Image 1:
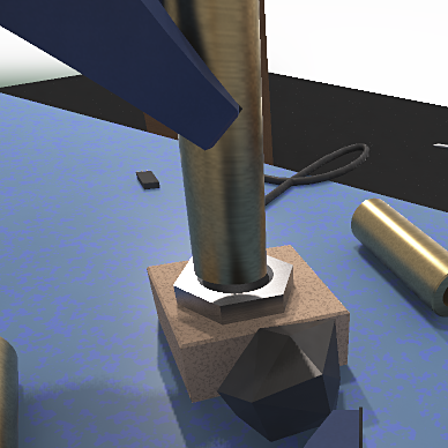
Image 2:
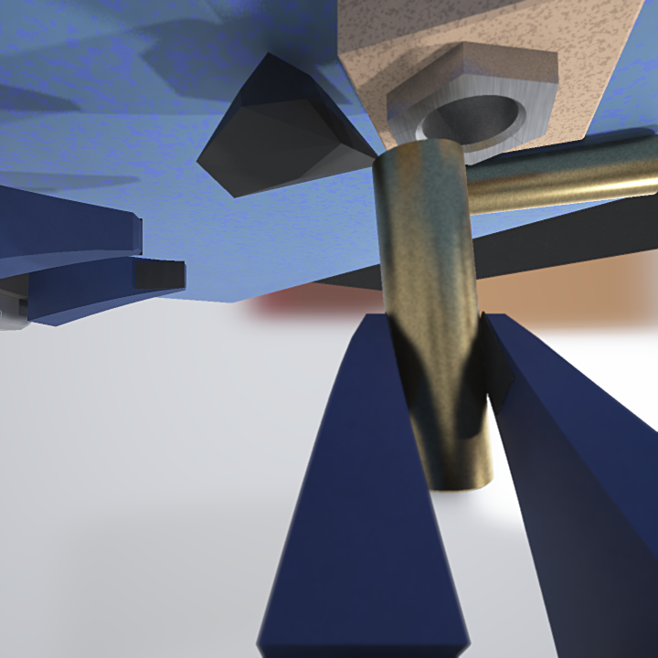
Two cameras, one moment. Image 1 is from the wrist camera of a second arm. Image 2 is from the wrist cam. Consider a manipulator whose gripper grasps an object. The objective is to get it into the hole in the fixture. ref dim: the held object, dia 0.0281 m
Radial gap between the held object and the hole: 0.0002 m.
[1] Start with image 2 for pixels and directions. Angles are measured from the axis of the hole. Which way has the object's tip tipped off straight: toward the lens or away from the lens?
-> Toward the lens, by 3°.

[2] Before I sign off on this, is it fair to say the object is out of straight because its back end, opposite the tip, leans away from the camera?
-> Yes

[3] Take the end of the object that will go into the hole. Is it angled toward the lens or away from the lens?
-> Toward the lens

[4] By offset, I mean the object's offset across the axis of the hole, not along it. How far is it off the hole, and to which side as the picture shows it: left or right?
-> 16 mm to the left

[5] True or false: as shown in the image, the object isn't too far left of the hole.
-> False

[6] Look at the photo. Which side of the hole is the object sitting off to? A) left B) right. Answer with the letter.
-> A

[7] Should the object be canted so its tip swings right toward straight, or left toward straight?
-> Right
